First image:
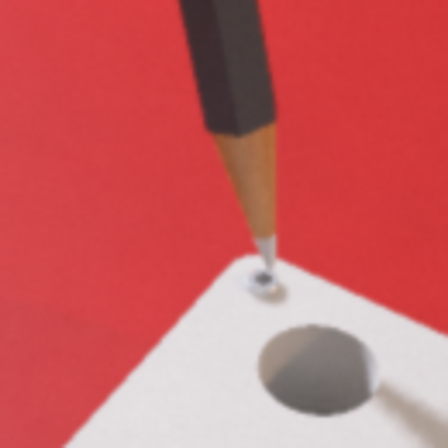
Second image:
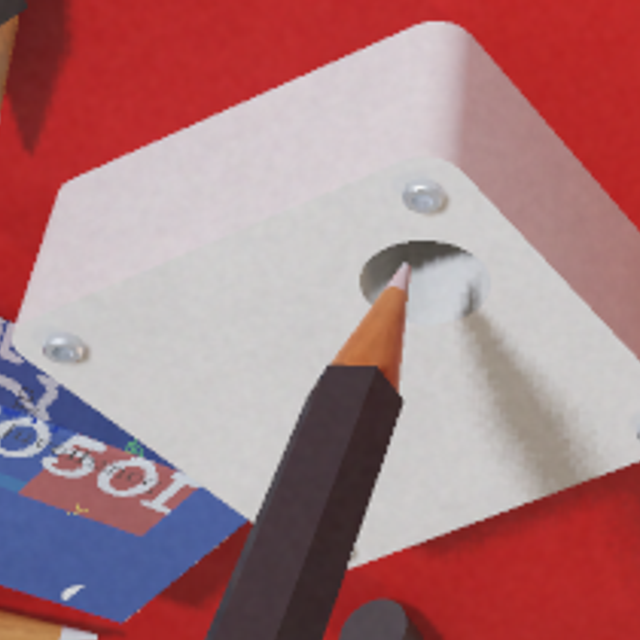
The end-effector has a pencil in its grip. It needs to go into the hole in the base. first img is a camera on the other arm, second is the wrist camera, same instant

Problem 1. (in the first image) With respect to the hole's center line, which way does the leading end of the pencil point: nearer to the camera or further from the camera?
Nearer
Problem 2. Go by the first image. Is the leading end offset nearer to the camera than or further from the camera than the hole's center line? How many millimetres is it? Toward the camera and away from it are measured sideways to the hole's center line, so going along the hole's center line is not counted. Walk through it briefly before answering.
The first image: leading end at (270, 269), hole at (318, 369)
The second image: leading end at (406, 267), hole at (425, 283)
Let g be the gap along the axis, d the offset away from the first image's camera, and s the offset to the right in the first image
s ≈ -7.4 mm
In the first image it looks 11.5 mm out along the axis: 0.67 g + 0.74 d + 0.02 s = 11.5
In the second image it looks -1.7 mm out along the axis: 0.76 g - 0.57 d + 0.3 s = -1.7
Solving: g = 7.4 mm, d = 9.0 mm
So: Further, 9.0 mm
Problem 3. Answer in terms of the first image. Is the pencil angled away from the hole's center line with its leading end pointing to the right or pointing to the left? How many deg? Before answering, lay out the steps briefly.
Leading end at (270, 269)
30 mm back along its center line: (229, 56)
If it were straight, that would be at (290, 74)
The difference has a component of 63.7 px to the left
At about 8.95 px/mm, that's 63.7 / 8.95 = 7.1 mm
Its tail end leans asin(7.1 / 30) = 14° that way, so its leading end points to the right
So: Right, 14 degrees
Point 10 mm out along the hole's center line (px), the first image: (326, 313)
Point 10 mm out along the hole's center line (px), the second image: (419, 350)
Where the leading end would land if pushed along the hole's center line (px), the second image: (411, 217)
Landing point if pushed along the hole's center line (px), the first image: (266, 310)
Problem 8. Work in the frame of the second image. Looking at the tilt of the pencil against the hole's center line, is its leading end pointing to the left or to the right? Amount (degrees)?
Right, 9 degrees
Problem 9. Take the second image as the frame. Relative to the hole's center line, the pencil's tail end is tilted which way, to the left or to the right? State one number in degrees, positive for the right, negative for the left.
-9
